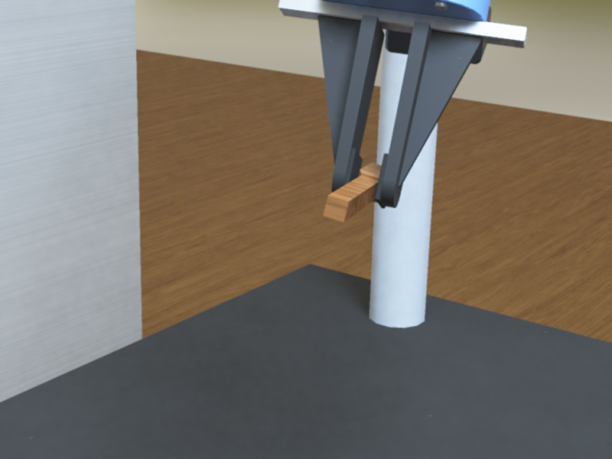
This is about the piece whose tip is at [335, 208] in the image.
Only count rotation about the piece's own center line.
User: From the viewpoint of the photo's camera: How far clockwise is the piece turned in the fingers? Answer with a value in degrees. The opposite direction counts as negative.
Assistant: 6
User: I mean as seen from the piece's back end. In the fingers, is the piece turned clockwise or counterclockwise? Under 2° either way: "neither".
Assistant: counterclockwise
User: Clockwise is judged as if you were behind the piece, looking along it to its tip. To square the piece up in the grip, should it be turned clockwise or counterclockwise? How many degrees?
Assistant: clockwise, 6°
